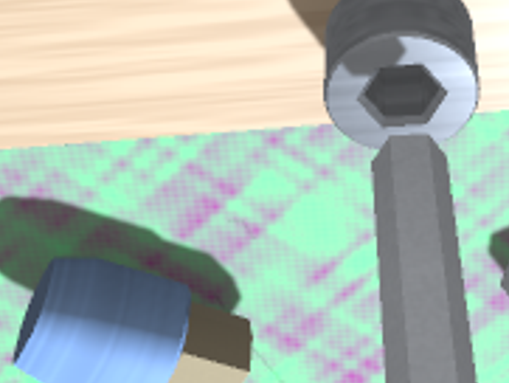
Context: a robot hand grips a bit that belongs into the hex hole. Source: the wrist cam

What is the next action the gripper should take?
Swing the bit's tail end 2 degrees to the left, pivoting on its leading end. Turn it 2 degrees anticlockwise, as seen from its tail end. Shift the bit 0.7 mm nearer to the camera. Then guide it straight in.
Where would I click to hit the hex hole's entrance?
[402, 96]
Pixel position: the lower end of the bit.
[408, 155]
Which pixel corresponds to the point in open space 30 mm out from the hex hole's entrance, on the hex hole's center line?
[412, 308]
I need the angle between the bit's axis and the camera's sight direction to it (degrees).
44
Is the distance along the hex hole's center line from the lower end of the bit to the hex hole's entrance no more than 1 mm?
no
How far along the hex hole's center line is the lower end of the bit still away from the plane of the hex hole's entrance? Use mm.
9.0 mm
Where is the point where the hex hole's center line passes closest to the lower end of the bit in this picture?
[404, 151]
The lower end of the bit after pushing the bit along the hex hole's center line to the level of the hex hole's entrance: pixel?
[406, 100]
